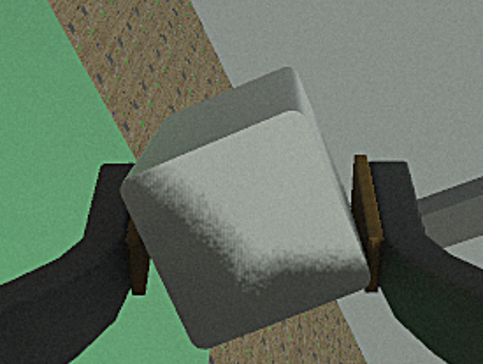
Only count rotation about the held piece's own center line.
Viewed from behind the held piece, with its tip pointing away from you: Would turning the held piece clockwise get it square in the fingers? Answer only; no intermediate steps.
Yes
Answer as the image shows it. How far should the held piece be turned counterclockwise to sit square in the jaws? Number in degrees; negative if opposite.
-23
